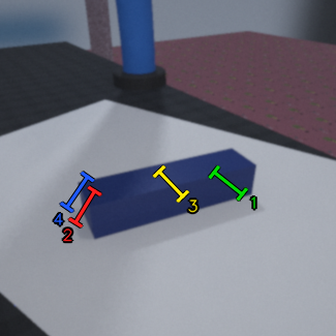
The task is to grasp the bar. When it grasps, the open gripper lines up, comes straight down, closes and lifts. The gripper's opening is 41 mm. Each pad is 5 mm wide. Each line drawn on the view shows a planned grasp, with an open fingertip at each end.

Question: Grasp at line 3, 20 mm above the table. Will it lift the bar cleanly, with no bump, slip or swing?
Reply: Yes
